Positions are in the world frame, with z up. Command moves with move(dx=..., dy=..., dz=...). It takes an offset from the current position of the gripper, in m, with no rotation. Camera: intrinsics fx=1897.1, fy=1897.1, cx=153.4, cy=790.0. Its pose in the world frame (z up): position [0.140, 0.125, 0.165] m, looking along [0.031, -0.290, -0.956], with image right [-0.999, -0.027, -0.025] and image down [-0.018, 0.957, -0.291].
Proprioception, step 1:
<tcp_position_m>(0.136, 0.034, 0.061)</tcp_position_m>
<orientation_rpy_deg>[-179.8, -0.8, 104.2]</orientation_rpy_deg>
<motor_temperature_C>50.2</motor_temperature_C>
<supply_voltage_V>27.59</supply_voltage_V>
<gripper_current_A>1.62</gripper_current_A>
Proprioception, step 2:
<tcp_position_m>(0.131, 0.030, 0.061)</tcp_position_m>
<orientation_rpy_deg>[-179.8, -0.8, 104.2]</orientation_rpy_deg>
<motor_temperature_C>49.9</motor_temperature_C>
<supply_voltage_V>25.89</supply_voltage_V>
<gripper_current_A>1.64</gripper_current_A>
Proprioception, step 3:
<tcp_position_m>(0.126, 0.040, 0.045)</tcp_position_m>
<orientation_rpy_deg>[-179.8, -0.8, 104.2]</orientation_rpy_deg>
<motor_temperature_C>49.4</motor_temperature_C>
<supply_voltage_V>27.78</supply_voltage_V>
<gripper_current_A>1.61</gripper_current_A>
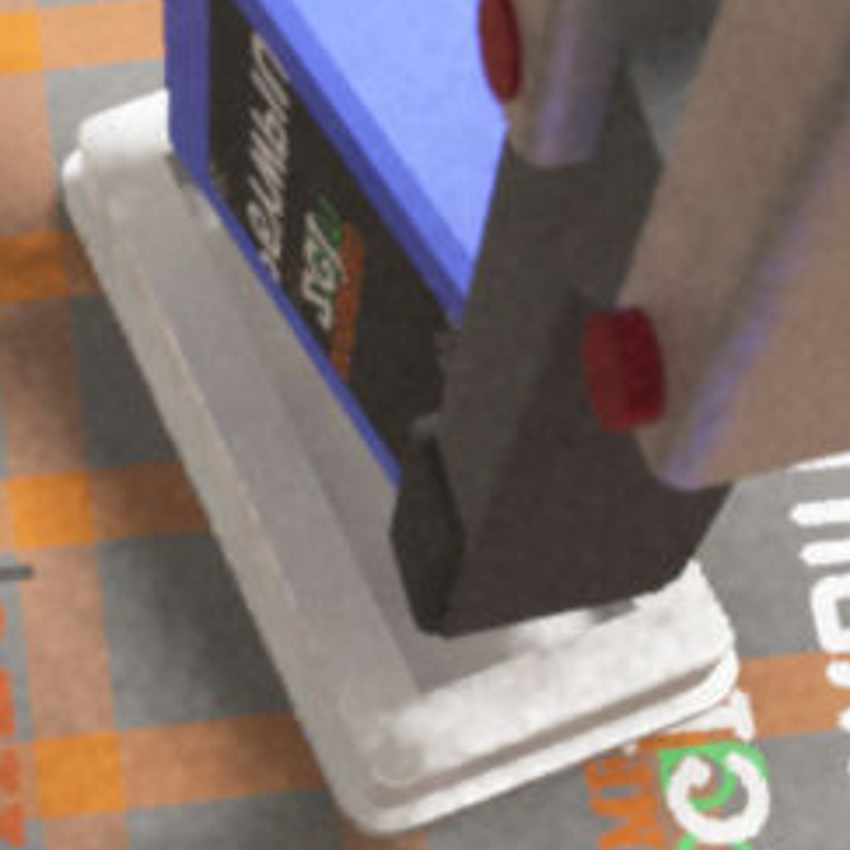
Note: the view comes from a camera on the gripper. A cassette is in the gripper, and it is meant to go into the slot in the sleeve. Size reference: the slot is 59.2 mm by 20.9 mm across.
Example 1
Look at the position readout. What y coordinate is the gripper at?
0.040 m
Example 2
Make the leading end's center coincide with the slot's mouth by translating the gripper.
move(dx=-0.001, dy=-0.003, dz=-0.010)
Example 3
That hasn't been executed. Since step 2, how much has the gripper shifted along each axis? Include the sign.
(-0.005, 0.010, -0.016)
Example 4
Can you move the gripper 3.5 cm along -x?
move(dx=-0.035, dy=0.000, dz=0.000)
